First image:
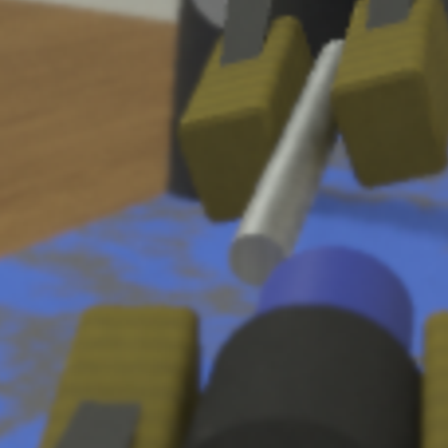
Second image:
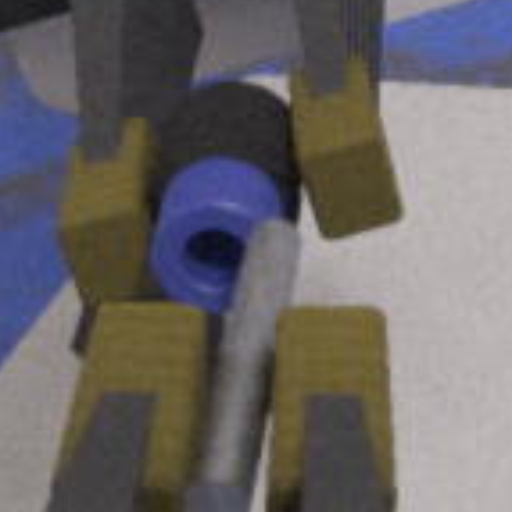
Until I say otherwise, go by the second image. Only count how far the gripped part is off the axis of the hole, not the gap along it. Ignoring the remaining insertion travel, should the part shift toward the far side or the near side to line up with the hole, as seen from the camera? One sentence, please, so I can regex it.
It should shift toward the far side.
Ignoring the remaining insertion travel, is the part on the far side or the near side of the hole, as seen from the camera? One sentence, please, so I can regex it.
It is on the near side.
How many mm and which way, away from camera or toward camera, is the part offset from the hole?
4.0 mm toward the camera.
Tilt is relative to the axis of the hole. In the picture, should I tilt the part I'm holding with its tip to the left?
Yes
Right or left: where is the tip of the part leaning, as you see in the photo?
right
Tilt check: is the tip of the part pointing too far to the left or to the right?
right
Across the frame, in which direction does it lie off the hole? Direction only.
right
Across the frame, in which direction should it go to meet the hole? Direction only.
left
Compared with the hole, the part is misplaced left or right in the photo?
Right
